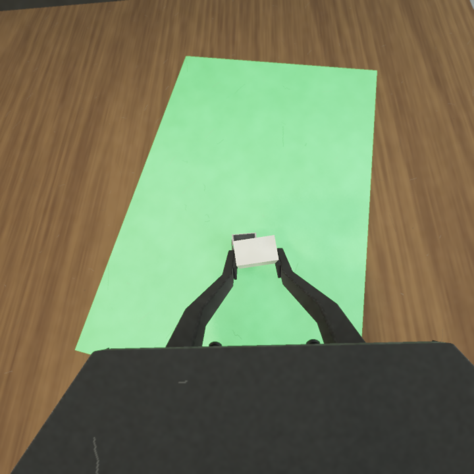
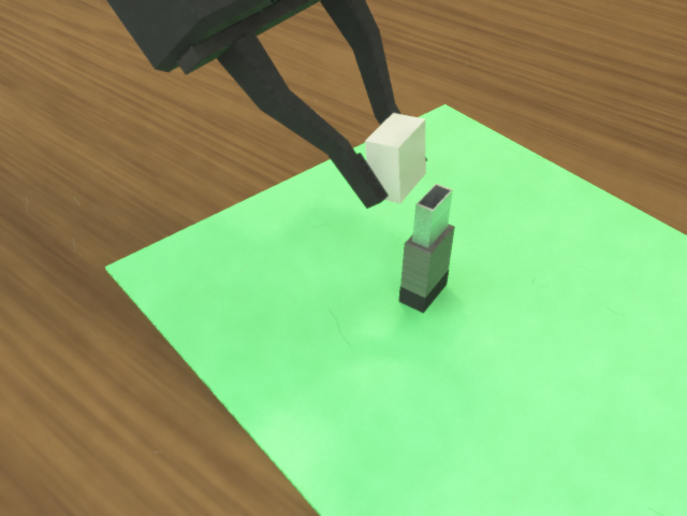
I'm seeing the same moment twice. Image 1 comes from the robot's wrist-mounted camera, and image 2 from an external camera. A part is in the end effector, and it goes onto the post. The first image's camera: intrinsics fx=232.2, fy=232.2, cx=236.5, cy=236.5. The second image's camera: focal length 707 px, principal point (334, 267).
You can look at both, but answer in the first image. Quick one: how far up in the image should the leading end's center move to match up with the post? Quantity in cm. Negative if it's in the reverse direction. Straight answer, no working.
1.47
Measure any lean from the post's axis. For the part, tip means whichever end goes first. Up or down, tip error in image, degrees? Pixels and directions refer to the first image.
Up 6°
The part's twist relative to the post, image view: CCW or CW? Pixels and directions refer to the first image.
CCW
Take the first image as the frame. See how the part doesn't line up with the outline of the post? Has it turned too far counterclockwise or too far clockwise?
counterclockwise
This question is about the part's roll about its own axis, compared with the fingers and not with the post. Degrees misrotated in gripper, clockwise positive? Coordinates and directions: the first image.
-6°
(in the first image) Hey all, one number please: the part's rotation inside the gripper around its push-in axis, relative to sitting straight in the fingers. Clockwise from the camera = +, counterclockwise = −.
-6°
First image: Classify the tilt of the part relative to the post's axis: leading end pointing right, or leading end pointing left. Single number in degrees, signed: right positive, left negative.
0
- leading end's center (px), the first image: (255, 255)
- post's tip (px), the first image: (244, 238)
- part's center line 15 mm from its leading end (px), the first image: (255, 253)
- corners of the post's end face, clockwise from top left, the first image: (231, 234), (256, 232), (257, 243), (232, 245)
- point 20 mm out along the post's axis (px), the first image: (242, 230)
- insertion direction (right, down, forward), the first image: [0.08, 0.30, 0.95]
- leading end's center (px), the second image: (397, 185)
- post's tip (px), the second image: (434, 196)
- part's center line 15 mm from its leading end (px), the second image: (396, 156)
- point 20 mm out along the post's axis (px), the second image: (438, 160)
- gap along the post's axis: 0.46 cm
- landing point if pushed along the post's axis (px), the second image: (397, 193)
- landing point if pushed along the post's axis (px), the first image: (255, 257)
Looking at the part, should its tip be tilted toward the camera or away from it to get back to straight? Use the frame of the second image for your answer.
away
